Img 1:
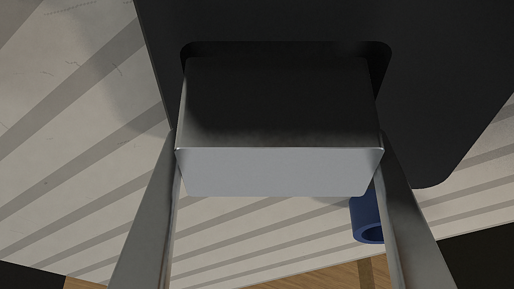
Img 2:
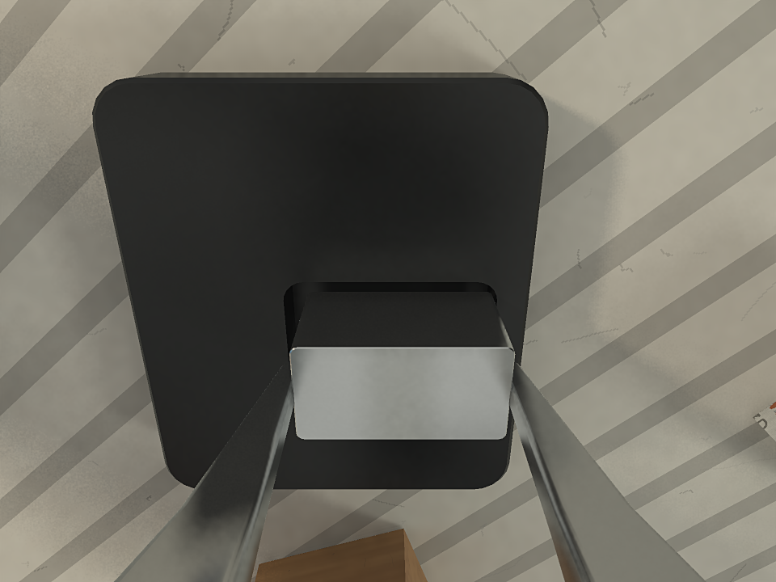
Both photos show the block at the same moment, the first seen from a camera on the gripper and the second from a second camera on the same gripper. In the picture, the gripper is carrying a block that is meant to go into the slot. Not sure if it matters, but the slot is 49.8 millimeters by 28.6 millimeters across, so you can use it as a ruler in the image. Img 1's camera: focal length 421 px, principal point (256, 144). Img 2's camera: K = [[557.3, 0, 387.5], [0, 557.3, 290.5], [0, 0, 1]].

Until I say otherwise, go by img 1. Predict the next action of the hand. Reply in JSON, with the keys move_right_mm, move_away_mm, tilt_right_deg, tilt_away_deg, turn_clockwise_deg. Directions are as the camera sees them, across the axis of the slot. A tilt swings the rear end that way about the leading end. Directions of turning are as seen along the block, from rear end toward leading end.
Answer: {"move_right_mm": 2.3, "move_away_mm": -1.0, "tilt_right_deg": 0, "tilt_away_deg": 0, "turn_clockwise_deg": 0}
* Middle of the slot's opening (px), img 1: (283, 83)
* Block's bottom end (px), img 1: (274, 87)
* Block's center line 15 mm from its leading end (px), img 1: (276, 135)
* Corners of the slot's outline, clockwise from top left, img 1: (176, 41), (397, 41), (369, 118), (192, 118)
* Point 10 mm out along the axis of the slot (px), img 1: (285, 115)
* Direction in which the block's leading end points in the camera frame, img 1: [0.00, -0.83, 0.55]
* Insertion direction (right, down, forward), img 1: [0.00, -0.83, 0.56]
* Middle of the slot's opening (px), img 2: (390, 336)
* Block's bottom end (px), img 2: (399, 332)
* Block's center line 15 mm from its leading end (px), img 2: (400, 366)
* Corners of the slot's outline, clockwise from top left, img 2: (281, 282), (498, 282), (489, 386), (290, 386)
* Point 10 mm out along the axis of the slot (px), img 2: (390, 358)
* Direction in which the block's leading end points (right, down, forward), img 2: [0.00, -0.42, 0.91]
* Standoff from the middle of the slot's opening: 0.2 mm
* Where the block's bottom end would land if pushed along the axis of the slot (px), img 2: (399, 332)
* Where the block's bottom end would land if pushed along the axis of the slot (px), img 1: (274, 87)
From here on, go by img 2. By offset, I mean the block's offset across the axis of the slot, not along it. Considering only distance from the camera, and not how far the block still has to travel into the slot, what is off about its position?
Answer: It is too close to the camera
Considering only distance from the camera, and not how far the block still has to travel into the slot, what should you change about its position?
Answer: Move it farther from the camera
